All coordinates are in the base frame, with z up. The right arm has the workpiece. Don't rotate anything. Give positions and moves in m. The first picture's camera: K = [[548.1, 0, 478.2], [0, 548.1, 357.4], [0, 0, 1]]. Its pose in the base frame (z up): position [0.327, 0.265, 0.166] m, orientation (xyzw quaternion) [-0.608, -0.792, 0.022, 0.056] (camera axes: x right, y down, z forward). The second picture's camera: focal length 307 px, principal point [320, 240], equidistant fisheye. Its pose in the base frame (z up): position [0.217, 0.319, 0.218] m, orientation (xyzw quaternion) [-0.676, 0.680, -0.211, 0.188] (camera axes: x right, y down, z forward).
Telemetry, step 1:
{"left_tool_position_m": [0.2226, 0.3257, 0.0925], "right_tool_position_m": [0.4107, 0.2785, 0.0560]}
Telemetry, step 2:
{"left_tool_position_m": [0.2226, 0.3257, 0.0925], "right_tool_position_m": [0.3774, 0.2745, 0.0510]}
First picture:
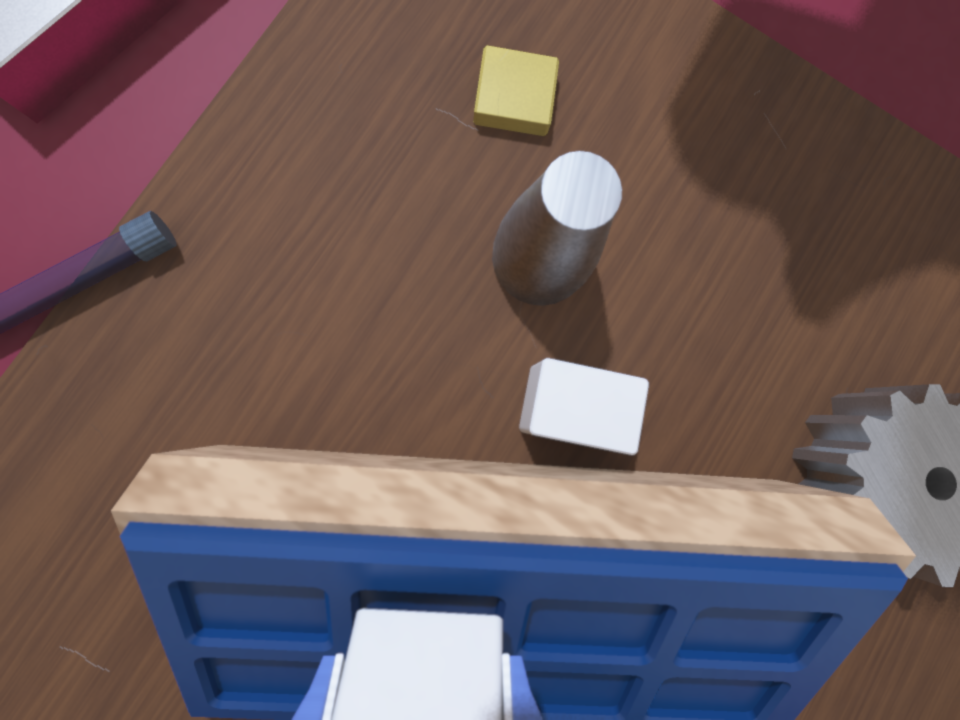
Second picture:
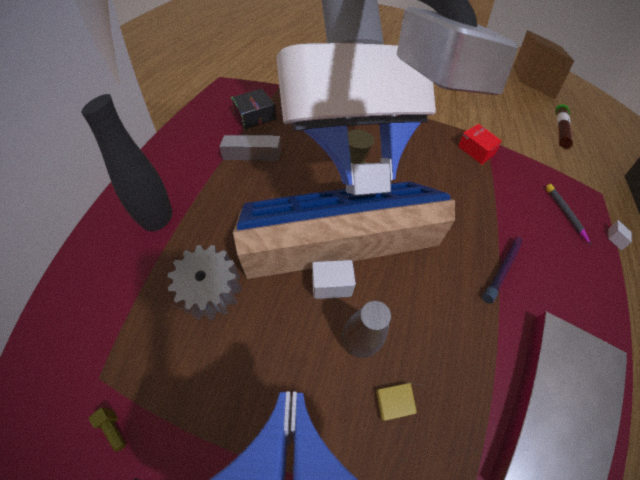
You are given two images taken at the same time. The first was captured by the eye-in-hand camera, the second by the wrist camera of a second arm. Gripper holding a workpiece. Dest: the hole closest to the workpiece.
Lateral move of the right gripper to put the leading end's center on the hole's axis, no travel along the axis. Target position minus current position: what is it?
[0.0024, -0.0006, -0.0018]
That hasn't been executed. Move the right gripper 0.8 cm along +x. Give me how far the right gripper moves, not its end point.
[0.0080, 0.0000, 0.0000]
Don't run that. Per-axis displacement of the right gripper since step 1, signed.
[-0.0333, -0.0040, -0.0050]
